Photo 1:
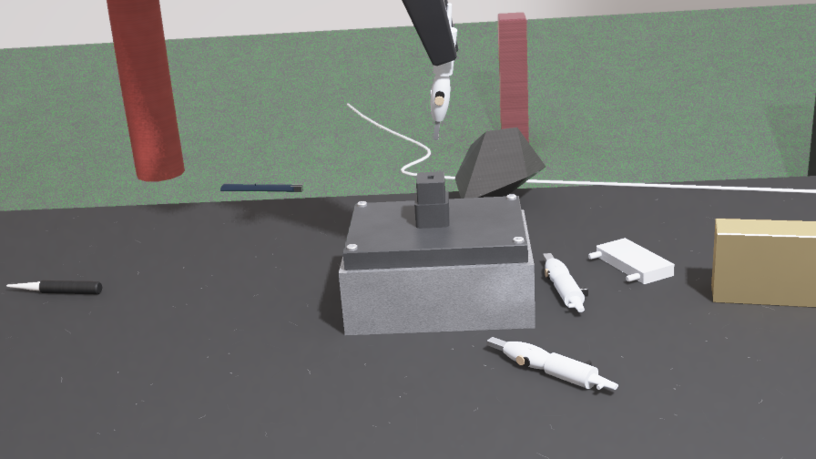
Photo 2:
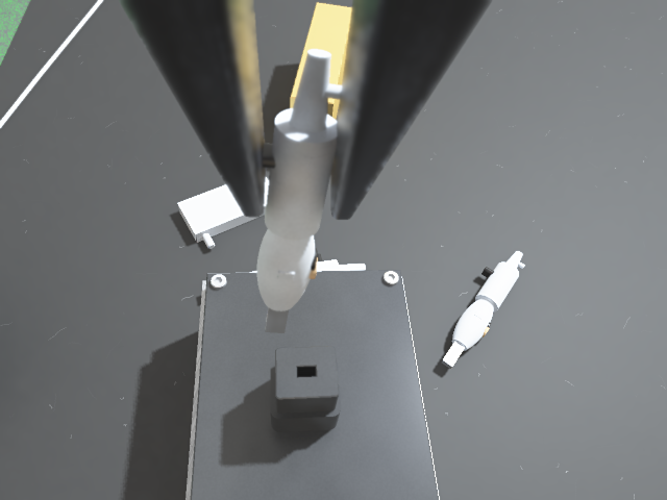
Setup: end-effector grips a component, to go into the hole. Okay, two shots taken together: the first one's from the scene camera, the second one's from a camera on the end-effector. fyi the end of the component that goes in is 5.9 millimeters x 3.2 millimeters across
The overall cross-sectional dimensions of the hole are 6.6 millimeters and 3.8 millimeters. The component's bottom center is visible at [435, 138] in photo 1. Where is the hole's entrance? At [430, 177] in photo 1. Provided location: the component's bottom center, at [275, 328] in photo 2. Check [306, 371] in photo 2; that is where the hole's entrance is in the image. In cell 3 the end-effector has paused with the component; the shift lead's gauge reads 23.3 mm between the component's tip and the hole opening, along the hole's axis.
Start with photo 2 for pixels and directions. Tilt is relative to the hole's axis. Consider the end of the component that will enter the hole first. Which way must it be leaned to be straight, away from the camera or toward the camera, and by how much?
Away from the camera, 8.9°

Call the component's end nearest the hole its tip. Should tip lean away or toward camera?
away

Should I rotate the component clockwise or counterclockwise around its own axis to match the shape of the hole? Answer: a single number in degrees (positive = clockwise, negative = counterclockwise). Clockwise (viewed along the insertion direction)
-3.1

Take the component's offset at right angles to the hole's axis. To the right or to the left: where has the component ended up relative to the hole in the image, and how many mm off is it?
To the left, 10.6 mm

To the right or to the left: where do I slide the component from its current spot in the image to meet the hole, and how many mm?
To the right, 10.6 mm

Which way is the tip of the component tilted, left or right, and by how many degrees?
Left, 5.5 degrees

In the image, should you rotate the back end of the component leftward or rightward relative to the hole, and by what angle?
Leftward, 5.5°

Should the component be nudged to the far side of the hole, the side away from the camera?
No

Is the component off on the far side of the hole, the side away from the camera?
Yes

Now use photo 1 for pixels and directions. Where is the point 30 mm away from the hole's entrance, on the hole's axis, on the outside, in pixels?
[427, 133]

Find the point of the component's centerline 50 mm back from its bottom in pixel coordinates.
[443, 66]

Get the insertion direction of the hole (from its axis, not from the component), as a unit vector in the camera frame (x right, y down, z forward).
[0.06, 0.92, 0.39]

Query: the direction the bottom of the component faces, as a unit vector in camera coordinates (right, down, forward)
[-0.08, 0.87, 0.49]

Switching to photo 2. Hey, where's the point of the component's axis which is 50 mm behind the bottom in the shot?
[294, 209]

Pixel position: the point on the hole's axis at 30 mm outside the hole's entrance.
[310, 332]

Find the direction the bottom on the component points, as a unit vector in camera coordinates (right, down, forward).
[-0.17, 0.68, 0.71]

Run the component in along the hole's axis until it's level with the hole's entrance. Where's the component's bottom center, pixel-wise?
[275, 359]

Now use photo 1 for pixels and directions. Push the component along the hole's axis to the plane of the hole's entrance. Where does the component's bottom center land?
[437, 171]

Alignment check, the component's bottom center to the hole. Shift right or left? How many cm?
Left, 0.52 cm

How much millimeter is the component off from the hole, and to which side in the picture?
5.2 mm to the right

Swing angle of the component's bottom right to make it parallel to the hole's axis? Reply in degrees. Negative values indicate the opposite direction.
8.3
